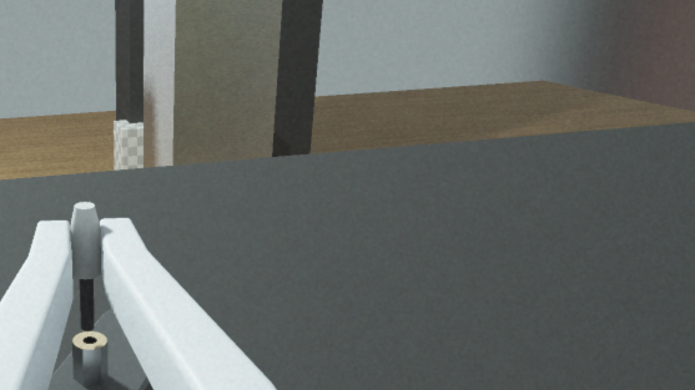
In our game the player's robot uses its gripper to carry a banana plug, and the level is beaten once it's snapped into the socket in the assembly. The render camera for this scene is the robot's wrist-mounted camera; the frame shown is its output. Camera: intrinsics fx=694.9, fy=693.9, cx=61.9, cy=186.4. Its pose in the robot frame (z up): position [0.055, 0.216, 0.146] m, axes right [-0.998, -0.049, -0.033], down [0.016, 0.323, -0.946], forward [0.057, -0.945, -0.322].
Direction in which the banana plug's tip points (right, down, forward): [0.03, 0.95, 0.32]
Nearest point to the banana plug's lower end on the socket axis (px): [89, 328]
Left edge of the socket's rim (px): [82, 340]
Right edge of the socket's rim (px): [97, 340]
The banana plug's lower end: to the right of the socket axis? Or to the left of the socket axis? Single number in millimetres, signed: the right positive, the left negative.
-1
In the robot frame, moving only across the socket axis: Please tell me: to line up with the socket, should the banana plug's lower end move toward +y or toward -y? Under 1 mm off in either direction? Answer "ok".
ok
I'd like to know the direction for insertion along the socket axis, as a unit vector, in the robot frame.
[0.00, 0.00, -1.00]
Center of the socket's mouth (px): [89, 340]
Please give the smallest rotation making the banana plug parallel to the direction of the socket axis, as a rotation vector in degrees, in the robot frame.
[0, 0, 0]
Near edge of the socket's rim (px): [90, 344]
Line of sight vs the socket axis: 59°
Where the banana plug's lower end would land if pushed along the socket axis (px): [87, 340]
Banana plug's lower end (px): [87, 329]
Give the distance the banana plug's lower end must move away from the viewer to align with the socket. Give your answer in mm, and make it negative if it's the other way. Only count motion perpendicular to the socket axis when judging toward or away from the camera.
0
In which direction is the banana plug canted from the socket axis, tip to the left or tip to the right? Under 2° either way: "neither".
neither
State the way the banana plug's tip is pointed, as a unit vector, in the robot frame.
[0.00, 0.00, -1.00]
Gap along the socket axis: 4 mm
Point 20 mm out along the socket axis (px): [88, 278]
